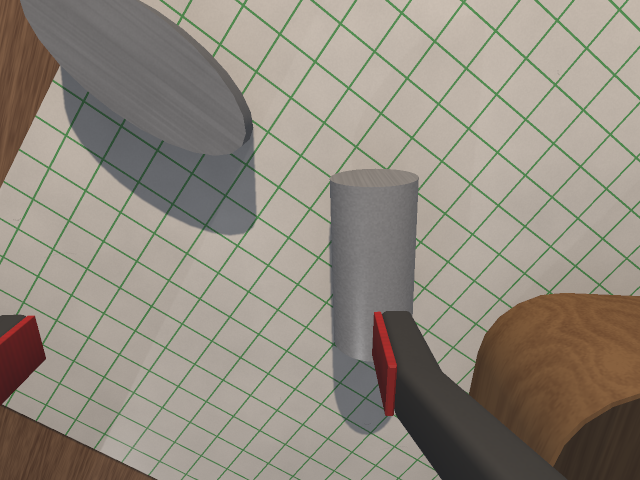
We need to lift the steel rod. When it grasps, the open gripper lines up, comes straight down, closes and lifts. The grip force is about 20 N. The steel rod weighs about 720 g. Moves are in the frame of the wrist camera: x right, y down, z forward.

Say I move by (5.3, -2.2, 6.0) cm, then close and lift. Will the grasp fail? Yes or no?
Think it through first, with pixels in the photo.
Open fingertips: (238, 259) and (469, 257)
Their height above the table: 1.7 cm
Way in: clear.
The fingers overlap it by 2.1 cm from their tips.
Width at the pads: 3.7 cm
Once gripped, the pads press on it head-on.
Weight: about 720 g
Center of mass: (373, 263), 0.2 cm horizontally from the middle of where it's gripped
The pads can hold that.
Answer: No

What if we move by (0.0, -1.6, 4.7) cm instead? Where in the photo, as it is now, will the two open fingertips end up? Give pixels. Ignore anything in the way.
(112, 275) and (359, 273)

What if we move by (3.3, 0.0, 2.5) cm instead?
(170, 322) and (451, 319)

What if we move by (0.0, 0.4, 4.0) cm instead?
(104, 324) and (360, 321)

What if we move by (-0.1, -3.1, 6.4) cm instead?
(126, 241) and (353, 239)
